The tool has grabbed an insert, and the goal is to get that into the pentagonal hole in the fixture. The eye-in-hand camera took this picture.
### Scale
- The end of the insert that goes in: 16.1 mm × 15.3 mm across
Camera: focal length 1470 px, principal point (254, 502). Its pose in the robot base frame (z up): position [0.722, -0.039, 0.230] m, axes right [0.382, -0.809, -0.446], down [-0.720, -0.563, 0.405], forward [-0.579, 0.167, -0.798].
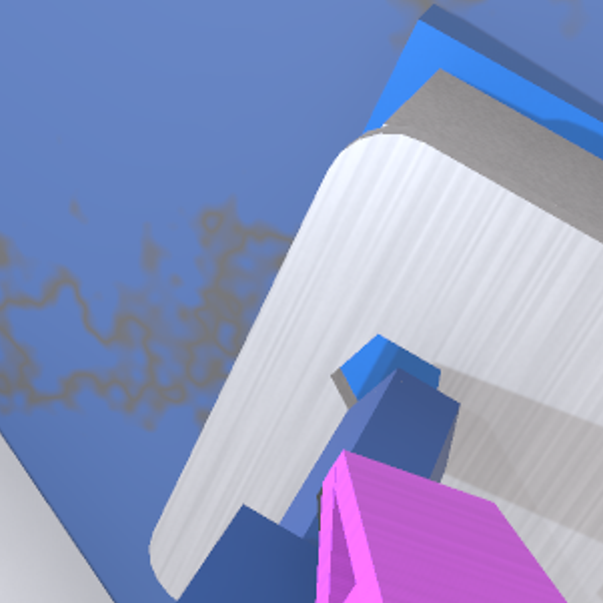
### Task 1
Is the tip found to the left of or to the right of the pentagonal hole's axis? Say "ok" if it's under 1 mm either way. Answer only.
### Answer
right

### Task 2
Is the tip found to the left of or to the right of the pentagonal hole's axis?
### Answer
right

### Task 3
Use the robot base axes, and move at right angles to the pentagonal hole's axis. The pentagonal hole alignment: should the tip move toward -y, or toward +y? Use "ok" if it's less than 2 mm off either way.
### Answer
+y
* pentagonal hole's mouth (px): (387, 390)

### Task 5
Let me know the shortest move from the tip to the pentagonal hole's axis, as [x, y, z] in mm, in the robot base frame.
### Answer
[-0.9, 4.7, 0.6]
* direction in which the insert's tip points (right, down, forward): [0.26, -0.40, 0.88]

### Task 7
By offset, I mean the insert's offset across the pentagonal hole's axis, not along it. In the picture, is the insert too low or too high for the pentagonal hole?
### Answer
It's too low in the picture.

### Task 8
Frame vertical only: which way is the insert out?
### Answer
Toward the bottom

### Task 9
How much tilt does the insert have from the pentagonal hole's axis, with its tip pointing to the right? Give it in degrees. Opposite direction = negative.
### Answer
-5

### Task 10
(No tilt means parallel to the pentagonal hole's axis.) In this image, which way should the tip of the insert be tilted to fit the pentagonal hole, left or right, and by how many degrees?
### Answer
Right, 5 degrees

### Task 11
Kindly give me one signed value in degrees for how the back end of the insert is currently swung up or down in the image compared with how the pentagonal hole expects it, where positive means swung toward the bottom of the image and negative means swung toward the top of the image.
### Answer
-5°

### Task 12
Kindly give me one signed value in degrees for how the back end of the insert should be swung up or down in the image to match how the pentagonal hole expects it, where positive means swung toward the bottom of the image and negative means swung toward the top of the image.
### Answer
+5°
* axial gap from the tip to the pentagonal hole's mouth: 8 mm

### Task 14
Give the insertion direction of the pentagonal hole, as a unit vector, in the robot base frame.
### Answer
[0.00, 0.13, -0.99]
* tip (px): (405, 424)

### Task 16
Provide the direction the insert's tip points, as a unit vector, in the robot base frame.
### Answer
[-0.12, 0.16, -0.98]
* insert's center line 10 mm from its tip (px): (392, 450)
